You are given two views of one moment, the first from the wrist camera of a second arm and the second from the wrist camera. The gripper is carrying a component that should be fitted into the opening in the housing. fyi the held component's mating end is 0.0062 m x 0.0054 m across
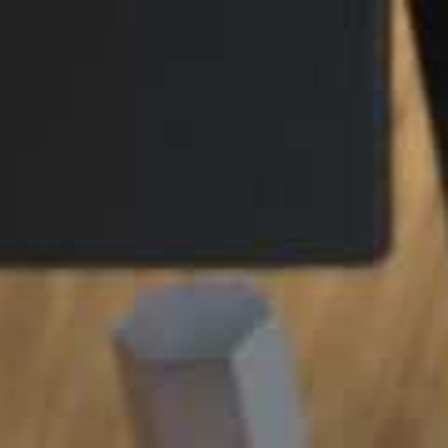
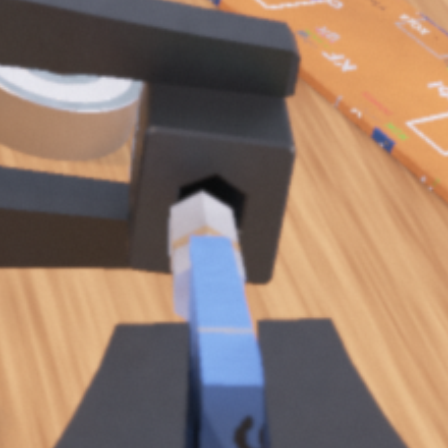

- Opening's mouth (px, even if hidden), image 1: (163, 171)
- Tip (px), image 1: (194, 319)
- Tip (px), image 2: (200, 224)
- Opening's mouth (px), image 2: (210, 210)
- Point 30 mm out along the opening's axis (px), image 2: (222, 392)
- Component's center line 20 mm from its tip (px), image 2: (210, 302)
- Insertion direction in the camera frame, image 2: [-0.02, -0.42, 0.91]
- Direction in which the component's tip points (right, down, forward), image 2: [-0.03, -0.25, 0.97]
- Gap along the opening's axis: 5 mm
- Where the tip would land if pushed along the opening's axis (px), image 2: (198, 198)
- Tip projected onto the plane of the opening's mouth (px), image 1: (192, 188)
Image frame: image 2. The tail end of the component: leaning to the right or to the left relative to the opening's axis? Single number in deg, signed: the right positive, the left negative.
1
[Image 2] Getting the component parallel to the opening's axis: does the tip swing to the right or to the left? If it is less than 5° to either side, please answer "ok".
ok
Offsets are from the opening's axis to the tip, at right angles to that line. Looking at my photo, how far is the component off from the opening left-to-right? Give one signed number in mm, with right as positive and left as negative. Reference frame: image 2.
-1 mm
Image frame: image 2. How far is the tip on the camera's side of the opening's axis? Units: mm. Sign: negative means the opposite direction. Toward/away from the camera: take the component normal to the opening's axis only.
1
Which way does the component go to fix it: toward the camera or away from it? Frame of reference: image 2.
Away from the camera, 1 mm.
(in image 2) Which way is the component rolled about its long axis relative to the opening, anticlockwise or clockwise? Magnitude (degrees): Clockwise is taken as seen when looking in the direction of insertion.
5° anticlockwise
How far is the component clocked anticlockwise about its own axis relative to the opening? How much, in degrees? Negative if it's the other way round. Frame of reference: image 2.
5
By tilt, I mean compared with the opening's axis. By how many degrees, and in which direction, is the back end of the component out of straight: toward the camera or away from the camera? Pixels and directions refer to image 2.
10°, toward the camera
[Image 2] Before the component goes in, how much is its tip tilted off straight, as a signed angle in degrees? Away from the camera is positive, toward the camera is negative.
+10°
